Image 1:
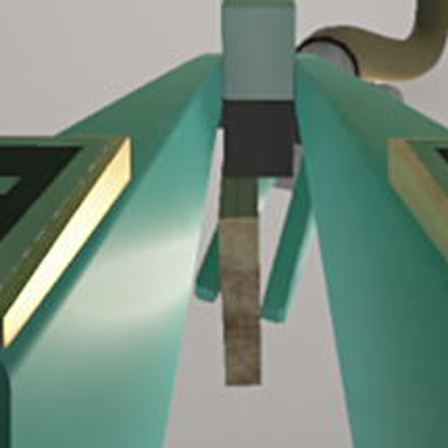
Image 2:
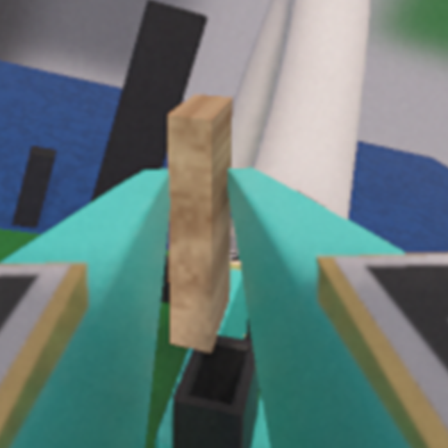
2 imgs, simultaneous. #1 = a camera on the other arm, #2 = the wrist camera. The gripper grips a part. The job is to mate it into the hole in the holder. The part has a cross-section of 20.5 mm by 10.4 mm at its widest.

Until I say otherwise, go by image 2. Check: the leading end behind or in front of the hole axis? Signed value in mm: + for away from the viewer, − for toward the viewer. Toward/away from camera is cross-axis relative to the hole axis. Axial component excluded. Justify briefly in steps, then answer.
Leading end at (202, 320), hole at (219, 368)
Gap along the axis ≈ 11.0 mm
Pushed straight in, it lands at (201, 359)
Its miss has a component of 8.8 px away from the viewer
Scale that way ≈ 2.6 px/mm
Offset = 8.8 / 2.6 = 3.4 mm
Answer: 3.4

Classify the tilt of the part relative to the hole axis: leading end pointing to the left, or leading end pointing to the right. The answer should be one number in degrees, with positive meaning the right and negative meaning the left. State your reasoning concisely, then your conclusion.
Leading end at (202, 320)
50 mm back along its center line: (202, 140)
If it were straight, that would be at (204, 135)
The difference has a component of 1.5 px to the left
At about 3.97 px/mm, that's 1.5 / 3.97 = 0.4 mm
Its rear end leans asin(0.4 / 50) = 0° that way
Answer: 0

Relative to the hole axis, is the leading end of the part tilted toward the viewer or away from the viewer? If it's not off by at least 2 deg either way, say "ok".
Away

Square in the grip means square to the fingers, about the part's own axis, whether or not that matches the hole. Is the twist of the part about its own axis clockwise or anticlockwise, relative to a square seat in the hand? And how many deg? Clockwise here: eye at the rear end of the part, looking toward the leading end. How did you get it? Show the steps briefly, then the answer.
Across its leading end, its midline runs from (183, 316) to (221, 324)
Square in the fingers, that would run from (182, 320) to (221, 320)
So it's rolled about 17° clockwise
Answer: 17 deg clockwise

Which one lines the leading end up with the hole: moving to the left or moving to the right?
Right

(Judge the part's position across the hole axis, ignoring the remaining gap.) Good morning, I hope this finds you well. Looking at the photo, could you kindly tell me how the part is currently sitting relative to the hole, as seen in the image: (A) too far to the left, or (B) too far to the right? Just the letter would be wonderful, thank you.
A
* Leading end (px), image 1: (238, 186)
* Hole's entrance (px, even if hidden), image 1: (258, 145)
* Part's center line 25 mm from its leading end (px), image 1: (241, 259)
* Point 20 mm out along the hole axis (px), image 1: (258, 210)
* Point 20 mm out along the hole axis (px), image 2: (220, 295)
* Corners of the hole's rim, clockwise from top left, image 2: (209, 340), (246, 347), (231, 402), (188, 392)
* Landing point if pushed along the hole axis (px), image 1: (238, 149)
